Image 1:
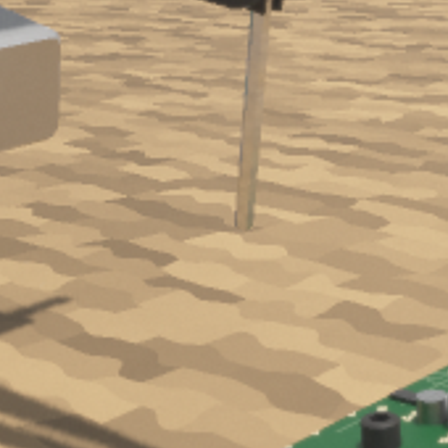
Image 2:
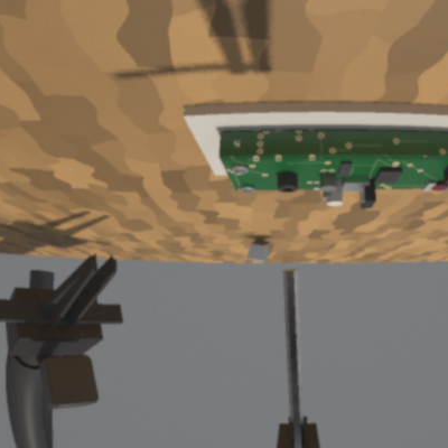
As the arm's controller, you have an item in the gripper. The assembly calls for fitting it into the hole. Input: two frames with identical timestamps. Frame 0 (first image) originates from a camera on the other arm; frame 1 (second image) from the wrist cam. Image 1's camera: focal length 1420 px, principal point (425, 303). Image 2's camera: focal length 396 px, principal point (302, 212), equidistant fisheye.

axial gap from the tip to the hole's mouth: 28 mm
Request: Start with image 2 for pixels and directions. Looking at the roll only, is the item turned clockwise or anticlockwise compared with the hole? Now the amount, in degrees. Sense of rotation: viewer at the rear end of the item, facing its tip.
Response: Unclear from this view: probably between 31° clockwise and 5° anticlockwise. A closer look or another angle would help.
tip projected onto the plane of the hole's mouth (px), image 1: (257, 381)
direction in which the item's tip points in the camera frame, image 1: [-0.13, 0.90, 0.42]
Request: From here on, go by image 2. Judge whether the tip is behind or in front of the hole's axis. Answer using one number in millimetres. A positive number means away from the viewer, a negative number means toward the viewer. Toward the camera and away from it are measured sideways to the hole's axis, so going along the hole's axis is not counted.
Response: -29
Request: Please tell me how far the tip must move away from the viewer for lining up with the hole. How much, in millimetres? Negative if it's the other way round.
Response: 29
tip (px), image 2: (290, 269)
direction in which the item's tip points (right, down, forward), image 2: [-0.04, -1.00, 0.05]
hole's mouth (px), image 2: (287, 190)
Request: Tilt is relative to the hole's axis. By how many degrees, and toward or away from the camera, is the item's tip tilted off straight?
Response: 12 degrees, toward the camera.
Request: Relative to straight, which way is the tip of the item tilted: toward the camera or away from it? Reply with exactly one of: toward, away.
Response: toward
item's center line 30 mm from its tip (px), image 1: (257, 55)
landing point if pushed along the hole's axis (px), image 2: (289, 153)
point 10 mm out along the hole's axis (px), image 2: (287, 221)
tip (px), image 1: (243, 227)
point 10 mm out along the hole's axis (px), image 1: (376, 360)
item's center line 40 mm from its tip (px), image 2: (297, 429)
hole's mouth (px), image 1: (379, 417)
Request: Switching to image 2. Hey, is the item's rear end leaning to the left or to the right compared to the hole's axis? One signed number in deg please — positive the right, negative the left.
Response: 2
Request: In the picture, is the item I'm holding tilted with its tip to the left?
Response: Yes
